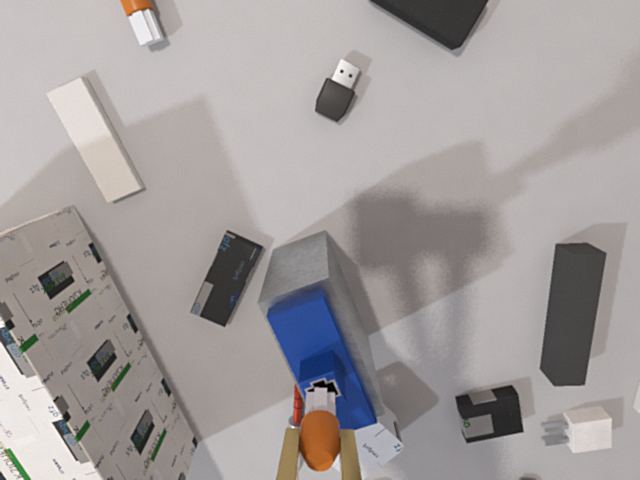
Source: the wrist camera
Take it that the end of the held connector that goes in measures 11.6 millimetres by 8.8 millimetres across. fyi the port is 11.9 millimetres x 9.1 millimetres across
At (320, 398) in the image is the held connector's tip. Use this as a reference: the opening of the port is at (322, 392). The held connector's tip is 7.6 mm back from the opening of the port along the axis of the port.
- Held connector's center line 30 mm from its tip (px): (319, 455)
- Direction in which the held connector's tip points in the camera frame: [0.03, -0.31, 0.95]
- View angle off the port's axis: 36.6°
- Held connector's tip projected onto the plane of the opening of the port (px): (320, 387)
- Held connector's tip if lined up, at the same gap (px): (323, 403)
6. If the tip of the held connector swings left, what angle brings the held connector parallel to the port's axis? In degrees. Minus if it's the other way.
1.2
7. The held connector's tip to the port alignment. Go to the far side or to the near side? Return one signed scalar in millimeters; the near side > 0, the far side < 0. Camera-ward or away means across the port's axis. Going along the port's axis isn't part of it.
-2.5
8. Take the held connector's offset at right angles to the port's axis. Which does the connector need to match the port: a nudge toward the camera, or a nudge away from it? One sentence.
It needs a nudge away from the camera.
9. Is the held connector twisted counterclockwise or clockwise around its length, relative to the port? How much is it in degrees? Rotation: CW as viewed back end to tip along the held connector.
Clockwise, 22.1°
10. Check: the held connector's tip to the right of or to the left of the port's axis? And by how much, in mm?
Left, 1.0 mm
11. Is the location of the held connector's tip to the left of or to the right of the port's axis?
Left
